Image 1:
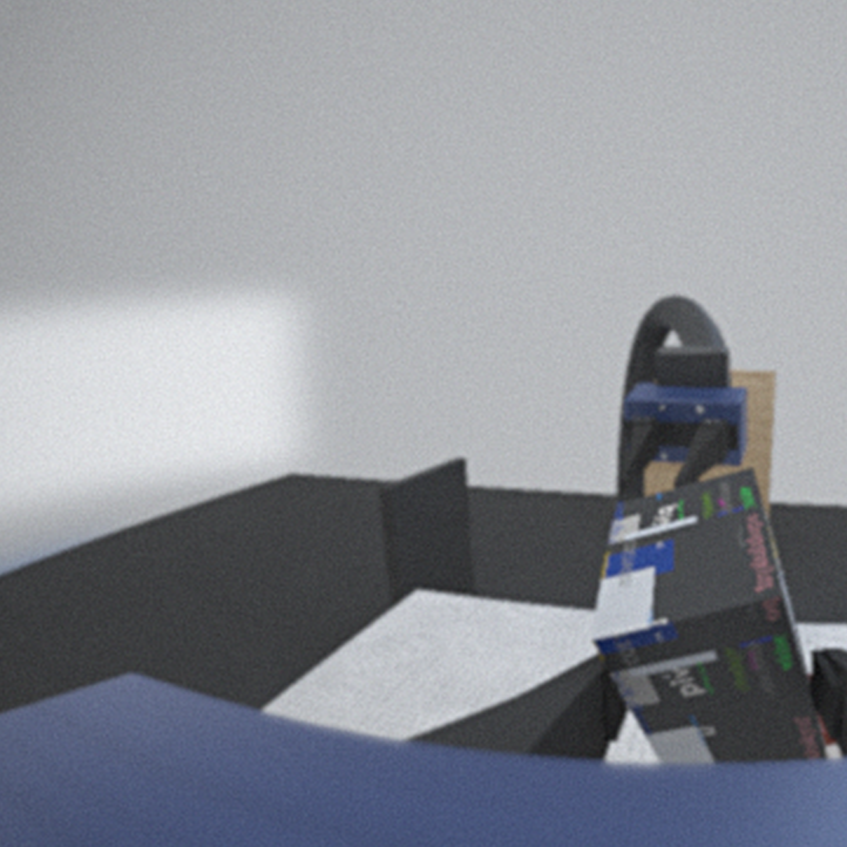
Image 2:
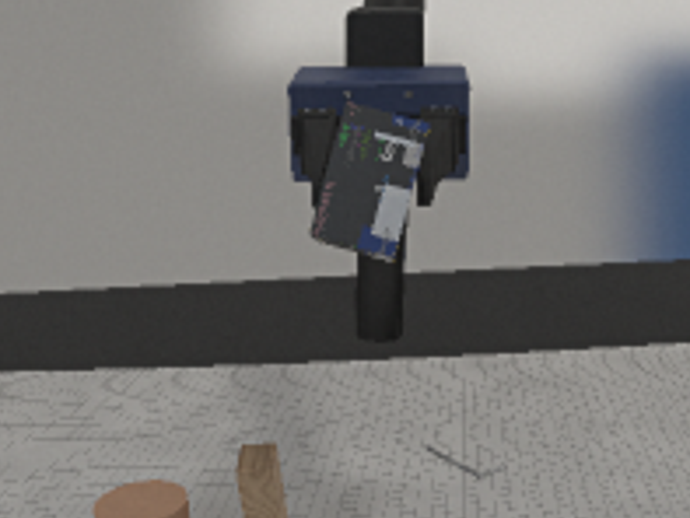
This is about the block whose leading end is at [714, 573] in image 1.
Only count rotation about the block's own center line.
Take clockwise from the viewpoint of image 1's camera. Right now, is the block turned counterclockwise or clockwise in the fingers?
Counterclockwise
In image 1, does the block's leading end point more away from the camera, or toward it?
Away
